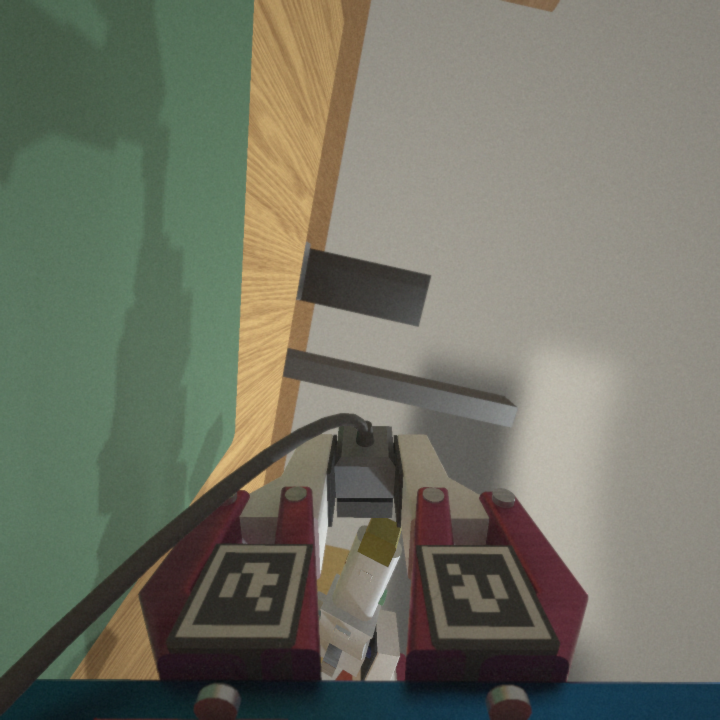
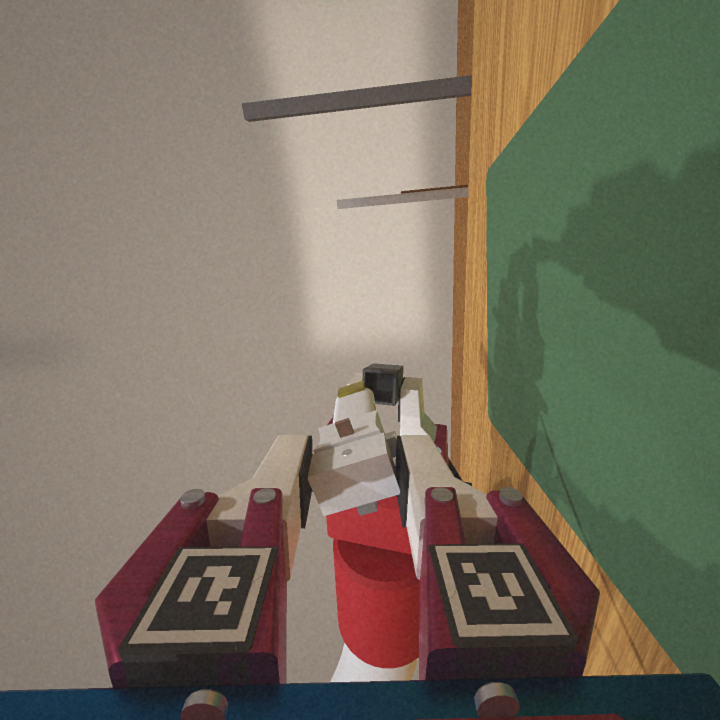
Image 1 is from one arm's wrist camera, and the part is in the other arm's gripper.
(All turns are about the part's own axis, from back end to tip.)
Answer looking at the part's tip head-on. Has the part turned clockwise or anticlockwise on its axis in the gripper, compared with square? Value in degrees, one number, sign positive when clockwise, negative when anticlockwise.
19
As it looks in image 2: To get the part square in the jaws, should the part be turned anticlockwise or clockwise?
Clockwise
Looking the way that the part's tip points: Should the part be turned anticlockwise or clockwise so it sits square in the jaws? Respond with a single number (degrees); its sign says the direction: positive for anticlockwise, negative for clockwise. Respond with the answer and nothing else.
-19
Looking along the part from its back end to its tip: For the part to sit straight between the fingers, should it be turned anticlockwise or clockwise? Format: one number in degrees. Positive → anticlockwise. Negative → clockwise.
-19
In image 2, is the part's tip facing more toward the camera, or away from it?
Away
